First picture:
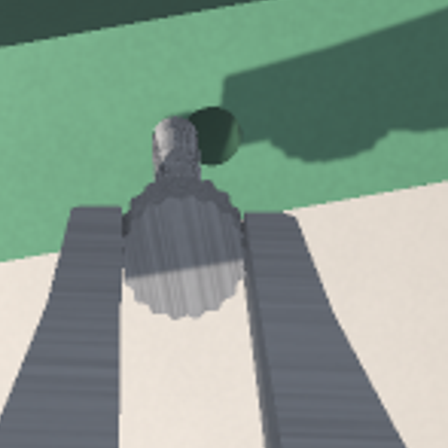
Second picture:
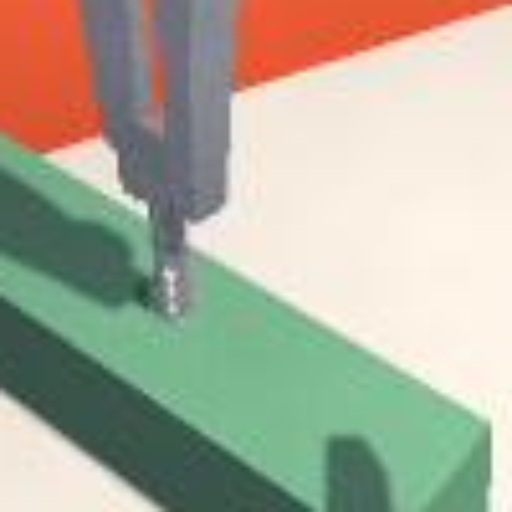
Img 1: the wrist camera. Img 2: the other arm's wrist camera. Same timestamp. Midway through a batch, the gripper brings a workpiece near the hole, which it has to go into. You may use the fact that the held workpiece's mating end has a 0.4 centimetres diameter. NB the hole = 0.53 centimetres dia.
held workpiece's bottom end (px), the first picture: [174, 137]
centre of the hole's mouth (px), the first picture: [211, 136]
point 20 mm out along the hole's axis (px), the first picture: [223, 239]
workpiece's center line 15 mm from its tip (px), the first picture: [180, 212]
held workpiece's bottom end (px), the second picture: [175, 308]
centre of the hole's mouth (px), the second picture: [156, 292]
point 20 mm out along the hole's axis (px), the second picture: [144, 151]
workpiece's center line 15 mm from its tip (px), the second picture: [166, 202]
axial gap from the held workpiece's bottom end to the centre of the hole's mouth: 0.2 mm
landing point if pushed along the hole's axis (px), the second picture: [175, 309]
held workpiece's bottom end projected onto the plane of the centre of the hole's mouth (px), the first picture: [174, 136]
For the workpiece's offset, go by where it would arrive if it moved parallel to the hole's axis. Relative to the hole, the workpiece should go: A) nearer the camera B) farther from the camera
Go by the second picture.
B
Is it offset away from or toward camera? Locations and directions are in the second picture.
Toward
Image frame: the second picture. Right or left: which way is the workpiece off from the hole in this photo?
It's off to the right.
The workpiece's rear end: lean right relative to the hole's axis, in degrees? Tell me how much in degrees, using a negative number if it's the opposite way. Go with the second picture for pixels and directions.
0
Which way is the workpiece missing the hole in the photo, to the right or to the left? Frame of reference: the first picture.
It's missing it to the left.
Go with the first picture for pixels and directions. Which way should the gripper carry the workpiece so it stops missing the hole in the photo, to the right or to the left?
It should carry it to the right.
